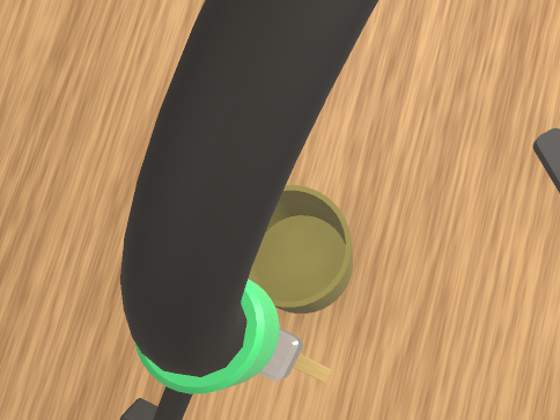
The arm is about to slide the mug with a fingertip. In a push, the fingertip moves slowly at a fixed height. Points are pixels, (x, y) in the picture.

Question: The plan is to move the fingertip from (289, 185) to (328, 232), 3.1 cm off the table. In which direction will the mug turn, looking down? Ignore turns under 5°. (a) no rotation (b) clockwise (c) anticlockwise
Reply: b
